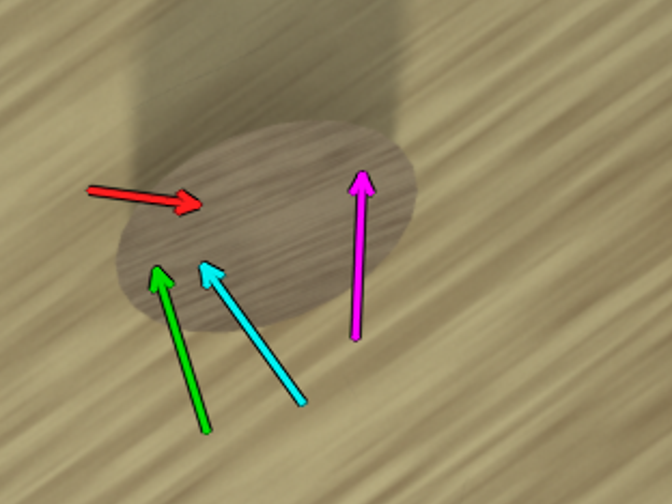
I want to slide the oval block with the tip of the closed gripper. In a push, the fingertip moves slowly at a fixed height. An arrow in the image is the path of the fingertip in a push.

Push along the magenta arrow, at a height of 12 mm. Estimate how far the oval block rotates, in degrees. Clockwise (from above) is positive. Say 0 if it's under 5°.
-36
